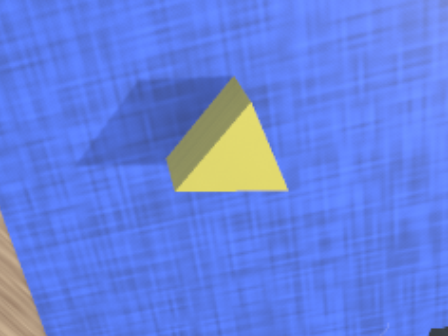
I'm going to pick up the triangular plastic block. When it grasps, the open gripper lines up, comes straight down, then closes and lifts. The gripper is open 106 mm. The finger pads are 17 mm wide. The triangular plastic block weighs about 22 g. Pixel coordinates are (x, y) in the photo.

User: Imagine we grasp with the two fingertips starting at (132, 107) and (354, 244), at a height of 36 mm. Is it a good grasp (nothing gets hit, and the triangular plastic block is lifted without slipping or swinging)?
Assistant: No
